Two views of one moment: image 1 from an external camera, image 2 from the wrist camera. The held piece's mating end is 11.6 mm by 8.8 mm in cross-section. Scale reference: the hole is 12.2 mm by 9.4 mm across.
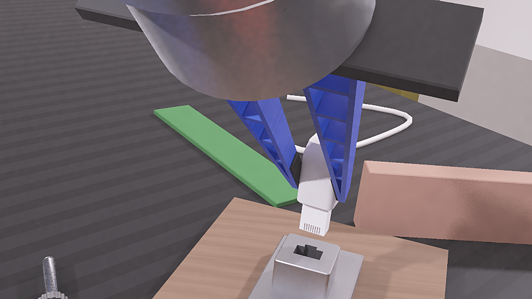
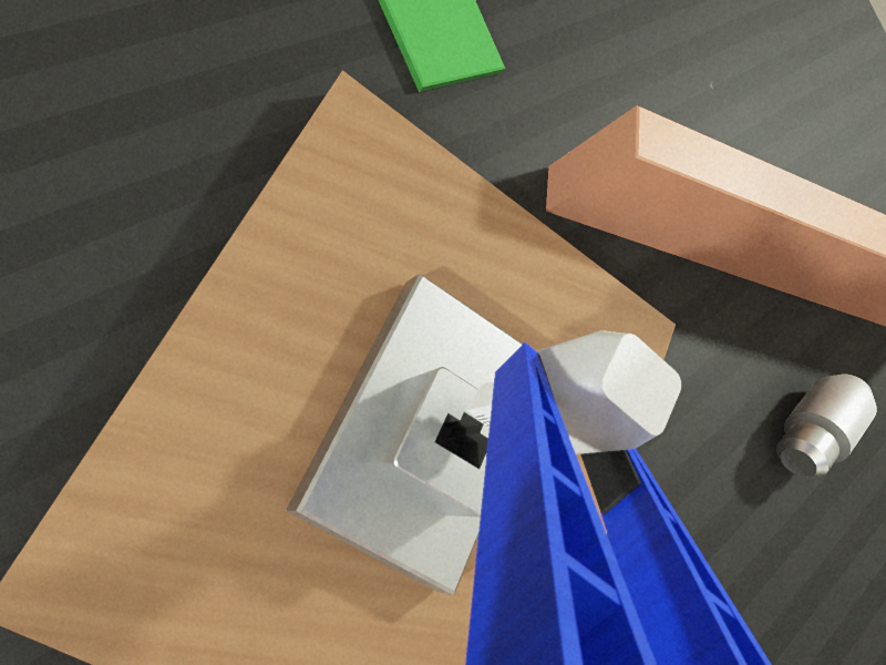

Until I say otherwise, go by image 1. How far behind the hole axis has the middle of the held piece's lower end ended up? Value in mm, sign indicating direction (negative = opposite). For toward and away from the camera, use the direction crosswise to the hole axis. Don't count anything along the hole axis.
5.6

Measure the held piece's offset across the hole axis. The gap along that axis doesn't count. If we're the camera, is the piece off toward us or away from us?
away from us

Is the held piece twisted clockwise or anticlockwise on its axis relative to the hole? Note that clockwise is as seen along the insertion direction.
Clockwise
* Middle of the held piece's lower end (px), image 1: (313, 229)
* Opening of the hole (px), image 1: (308, 252)
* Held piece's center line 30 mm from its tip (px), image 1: (323, 169)
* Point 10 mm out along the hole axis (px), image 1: (311, 233)
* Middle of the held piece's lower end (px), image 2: (494, 413)
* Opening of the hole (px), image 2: (463, 441)
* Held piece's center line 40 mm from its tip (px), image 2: (626, 387)
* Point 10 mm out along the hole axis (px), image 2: (487, 437)
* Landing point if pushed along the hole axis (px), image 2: (473, 418)
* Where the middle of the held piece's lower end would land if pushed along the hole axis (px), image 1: (311, 245)
